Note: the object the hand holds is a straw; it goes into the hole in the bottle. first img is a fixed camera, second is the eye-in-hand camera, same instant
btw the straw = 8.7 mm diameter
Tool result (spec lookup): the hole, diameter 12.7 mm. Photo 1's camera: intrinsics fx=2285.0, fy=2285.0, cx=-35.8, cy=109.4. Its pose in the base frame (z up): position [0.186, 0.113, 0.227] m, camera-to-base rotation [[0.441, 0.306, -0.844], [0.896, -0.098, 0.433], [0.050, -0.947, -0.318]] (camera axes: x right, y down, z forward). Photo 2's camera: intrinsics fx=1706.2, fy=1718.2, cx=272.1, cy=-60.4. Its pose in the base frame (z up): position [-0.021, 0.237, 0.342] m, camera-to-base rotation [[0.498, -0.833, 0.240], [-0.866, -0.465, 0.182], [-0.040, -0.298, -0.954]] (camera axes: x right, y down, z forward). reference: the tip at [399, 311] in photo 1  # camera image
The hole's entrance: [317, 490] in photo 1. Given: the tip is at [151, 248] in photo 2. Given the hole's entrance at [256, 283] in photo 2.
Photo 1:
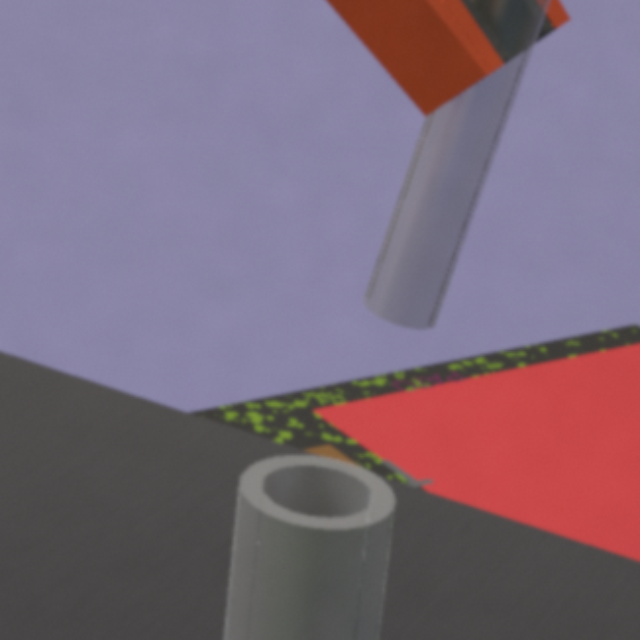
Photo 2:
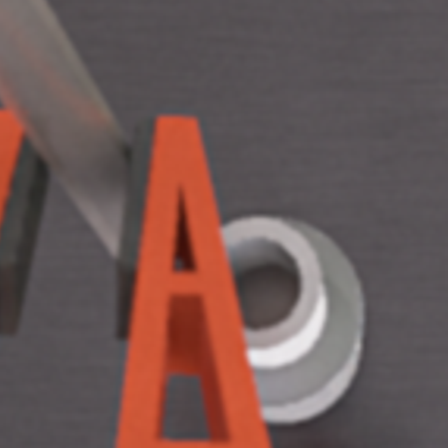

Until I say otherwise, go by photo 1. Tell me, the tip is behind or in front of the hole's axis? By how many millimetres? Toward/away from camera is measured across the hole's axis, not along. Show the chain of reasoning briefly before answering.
Tip at [399, 311], hole at [317, 490]
Gap along the axis ≈ 19.0 mm
Pushed straight in, it lands at [381, 457]
Its miss has a component of 41.6 px away from the viewer
Scale that way ≈ 3.86 px/mm
Offset = 41.6 / 3.86 = 10.8 mm
Answer: 10.8 mm behind

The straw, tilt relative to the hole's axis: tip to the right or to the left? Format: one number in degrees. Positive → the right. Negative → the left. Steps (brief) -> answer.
Tip at [399, 311]
30 mm back along its center line: [481, 75]
If it were straight, that would be at [428, 66]
The difference has a component of 54.0 px to the right
At about 9.09 px/mm, that's 54.0 / 9.09 = 5.9 mm
Its tail end leans asin(5.9 / 30) = 11° that way, so its tip points to the left
Answer: -11
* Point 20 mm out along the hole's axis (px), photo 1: [334, 332]
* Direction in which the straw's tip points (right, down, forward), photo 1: [-0.25, 0.91, 0.32]
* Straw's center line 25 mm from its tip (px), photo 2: [108, 182]
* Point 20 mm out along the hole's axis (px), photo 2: [248, 266]
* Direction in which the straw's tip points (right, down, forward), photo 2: [0.13, 0.46, 0.88]
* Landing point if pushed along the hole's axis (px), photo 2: [165, 265]
